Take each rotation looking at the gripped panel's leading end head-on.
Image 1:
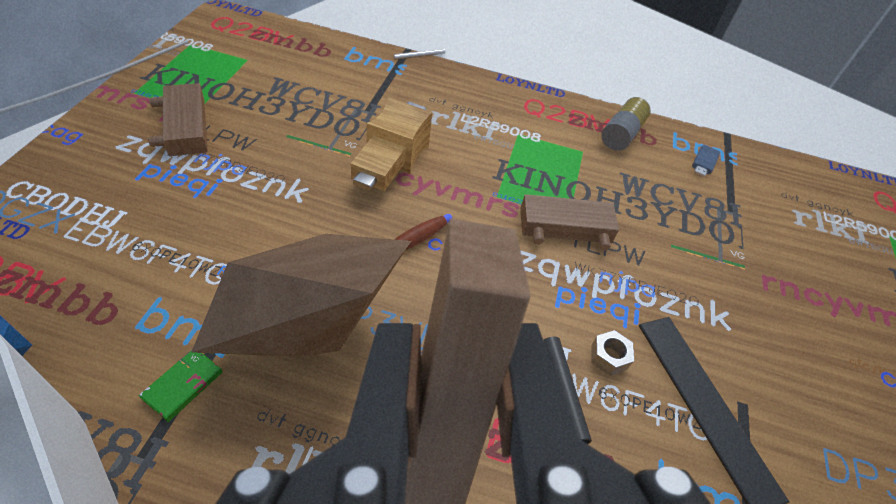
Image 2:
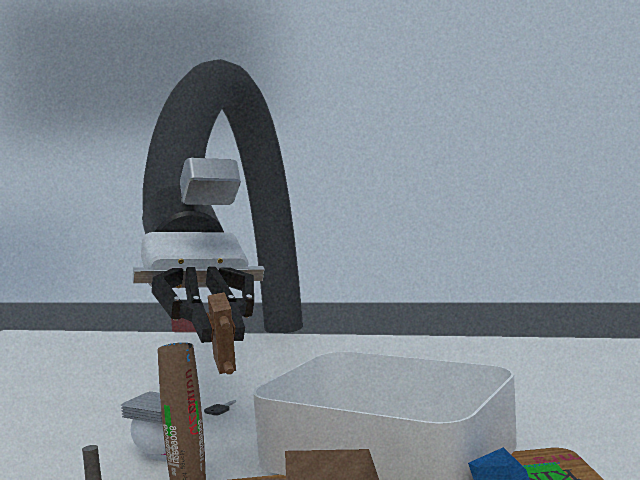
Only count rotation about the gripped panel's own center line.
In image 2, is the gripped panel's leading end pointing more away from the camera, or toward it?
Toward
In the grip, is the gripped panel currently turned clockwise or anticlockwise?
Anticlockwise
